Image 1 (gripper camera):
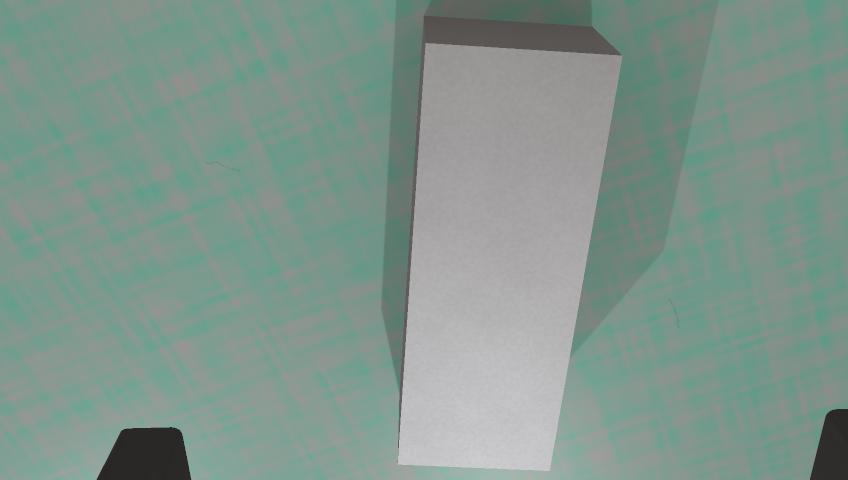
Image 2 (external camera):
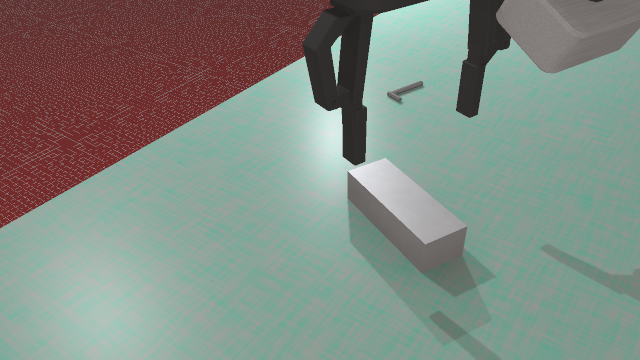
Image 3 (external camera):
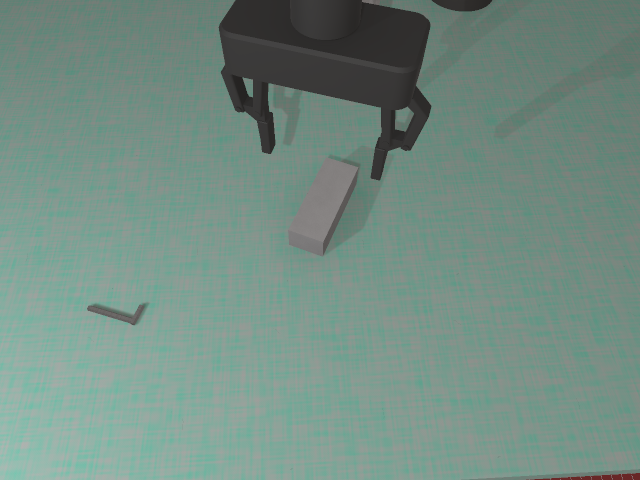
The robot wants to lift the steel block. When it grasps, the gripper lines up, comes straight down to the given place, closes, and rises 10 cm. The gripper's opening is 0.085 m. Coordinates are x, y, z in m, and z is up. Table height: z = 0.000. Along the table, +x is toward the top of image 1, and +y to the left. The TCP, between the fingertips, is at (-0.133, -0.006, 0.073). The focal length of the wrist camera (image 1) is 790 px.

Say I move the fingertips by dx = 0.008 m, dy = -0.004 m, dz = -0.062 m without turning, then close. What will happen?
It's held firmly, and lifts cleanly.

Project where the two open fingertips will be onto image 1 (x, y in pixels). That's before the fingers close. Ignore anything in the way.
(283, 219) and (705, 208)
